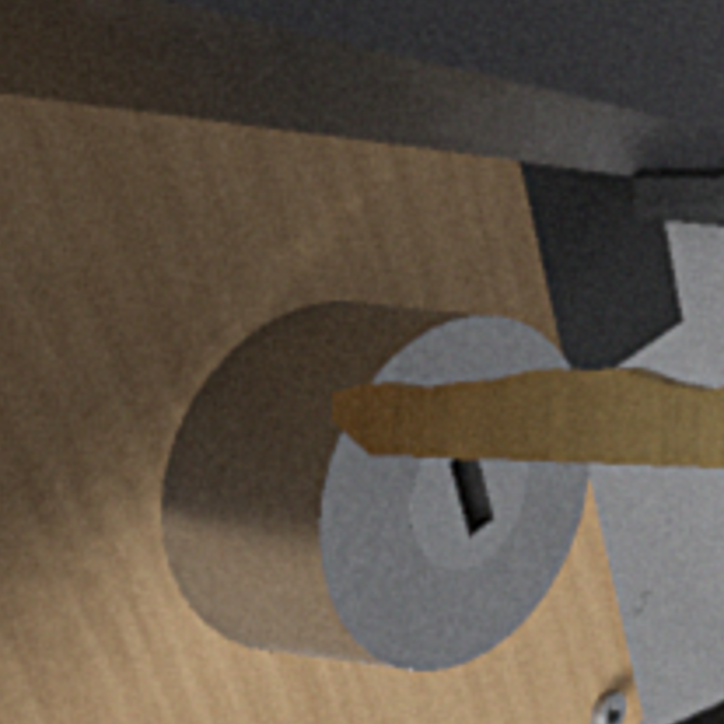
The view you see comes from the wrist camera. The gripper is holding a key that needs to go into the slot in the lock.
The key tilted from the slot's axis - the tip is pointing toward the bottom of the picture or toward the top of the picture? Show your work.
Tip at (347, 405)
20 mm back along its center line: (601, 413)
If it were straight, that would be at (605, 434)
The difference has a component of 19.8 px toward the top of the picture
At about 14.84 px/mm, that's 19.8 / 14.84 = 1.3 mm
Its rear end leans asin(1.3 / 20) = 4° that way, so its tip points toward the bottom of the picture
So: Down

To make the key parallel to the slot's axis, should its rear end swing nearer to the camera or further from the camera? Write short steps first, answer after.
If it were straight, the key would be seen about 47° from end-on
It's seen about 45° from end-on
Its rear end leans 47 - 45 = 2° nearer to the camera, so its tip points further from the camera
So: Further

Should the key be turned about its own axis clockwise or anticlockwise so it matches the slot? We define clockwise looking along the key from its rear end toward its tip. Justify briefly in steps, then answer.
Across its tip, its midline runs from (346, 419) to (347, 391)
Matched to the slot, that would run from (351, 418) to (342, 393)
So it's rolled about 23° clockwise
So: Anticlockwise

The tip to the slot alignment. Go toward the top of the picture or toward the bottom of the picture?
Down

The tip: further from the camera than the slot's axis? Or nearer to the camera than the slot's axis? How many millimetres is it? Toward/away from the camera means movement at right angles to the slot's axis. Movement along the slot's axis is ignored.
16.4 mm nearer

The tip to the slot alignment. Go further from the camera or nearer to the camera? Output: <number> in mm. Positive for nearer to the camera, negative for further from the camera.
-16.4

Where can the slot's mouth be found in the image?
(471, 491)

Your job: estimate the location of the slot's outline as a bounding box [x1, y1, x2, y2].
[447, 443, 494, 538]

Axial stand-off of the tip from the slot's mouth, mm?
2.2 mm

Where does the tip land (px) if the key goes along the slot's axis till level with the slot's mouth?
(319, 402)

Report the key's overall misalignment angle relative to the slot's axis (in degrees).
4
